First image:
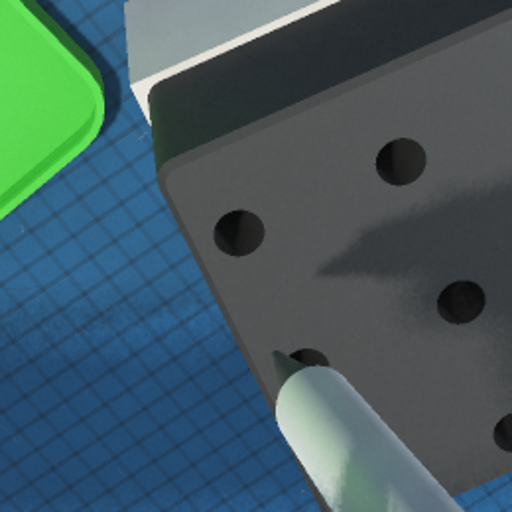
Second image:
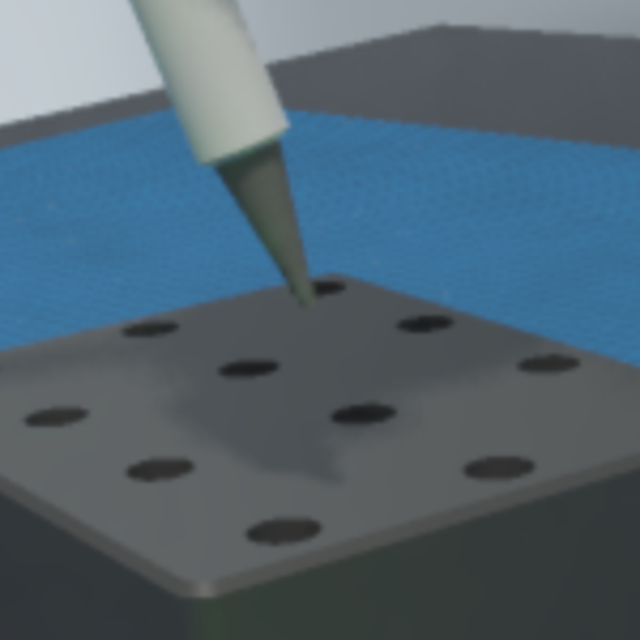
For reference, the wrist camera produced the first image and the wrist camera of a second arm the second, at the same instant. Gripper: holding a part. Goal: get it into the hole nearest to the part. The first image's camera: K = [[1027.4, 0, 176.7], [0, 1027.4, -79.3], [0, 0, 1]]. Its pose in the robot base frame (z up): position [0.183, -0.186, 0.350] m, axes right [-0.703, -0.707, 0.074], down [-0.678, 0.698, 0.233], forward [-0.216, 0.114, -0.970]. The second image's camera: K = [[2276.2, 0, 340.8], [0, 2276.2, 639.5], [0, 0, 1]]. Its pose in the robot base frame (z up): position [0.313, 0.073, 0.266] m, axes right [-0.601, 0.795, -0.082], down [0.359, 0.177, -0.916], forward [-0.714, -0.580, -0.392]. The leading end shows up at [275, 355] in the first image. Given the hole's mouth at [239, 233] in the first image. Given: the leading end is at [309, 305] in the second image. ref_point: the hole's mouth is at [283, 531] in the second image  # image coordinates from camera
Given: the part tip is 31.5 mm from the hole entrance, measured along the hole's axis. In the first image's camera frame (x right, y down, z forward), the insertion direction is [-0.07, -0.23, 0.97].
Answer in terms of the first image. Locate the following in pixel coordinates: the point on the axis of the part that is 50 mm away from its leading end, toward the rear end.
[374, 484]
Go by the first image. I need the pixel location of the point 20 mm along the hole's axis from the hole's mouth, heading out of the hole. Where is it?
[252, 287]
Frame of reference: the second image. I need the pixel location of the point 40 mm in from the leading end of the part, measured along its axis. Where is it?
[194, 29]
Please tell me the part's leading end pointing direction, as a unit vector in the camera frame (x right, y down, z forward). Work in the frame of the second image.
[0.38, 0.88, 0.30]
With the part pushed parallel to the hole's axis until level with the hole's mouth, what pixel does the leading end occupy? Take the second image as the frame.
[328, 518]
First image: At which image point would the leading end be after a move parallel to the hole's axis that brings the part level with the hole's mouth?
[251, 261]
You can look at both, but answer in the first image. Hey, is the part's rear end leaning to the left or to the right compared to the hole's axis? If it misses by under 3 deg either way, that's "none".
Right
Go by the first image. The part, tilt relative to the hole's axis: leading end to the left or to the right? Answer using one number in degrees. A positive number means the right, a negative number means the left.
-10
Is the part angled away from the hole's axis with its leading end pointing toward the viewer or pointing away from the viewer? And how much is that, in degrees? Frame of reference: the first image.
Away, 15 deg
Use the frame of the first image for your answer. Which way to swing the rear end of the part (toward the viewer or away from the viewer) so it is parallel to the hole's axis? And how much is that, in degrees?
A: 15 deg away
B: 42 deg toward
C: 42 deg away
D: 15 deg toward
A
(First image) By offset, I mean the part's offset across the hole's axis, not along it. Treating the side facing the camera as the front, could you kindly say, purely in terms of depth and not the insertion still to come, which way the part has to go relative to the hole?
Toward the front
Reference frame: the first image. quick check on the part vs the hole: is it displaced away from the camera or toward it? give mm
away from the camera, 7.3 mm
